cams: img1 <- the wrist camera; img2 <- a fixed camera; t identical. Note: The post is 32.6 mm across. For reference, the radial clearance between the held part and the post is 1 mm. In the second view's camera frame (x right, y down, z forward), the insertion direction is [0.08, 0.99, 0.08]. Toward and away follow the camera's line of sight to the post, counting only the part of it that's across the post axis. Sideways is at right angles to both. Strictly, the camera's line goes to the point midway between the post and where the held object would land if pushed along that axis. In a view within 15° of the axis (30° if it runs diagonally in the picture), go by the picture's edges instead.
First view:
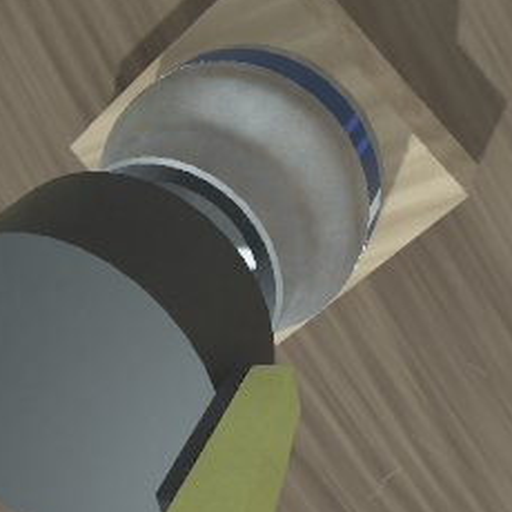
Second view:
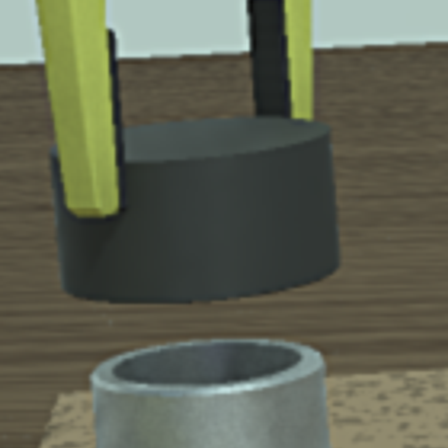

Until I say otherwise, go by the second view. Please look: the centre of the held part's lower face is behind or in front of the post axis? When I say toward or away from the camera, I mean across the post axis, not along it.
in front
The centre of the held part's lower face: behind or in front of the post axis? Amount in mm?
in front, 1 mm
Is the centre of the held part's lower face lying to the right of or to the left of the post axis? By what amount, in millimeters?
0 mm
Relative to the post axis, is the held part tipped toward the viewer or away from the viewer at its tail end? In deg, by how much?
0°
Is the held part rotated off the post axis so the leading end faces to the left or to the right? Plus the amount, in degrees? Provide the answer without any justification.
0°
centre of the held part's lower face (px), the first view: (125, 322)
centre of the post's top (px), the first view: (165, 275)
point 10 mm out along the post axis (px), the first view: (136, 309)
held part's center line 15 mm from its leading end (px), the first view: (72, 382)
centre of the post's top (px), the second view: (206, 363)
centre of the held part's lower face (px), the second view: (200, 275)
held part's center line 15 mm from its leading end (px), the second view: (192, 169)
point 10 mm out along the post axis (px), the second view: (201, 293)
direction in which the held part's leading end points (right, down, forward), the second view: [0.08, 0.99, 0.08]
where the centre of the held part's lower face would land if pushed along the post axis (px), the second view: (207, 364)
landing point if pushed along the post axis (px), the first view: (162, 279)
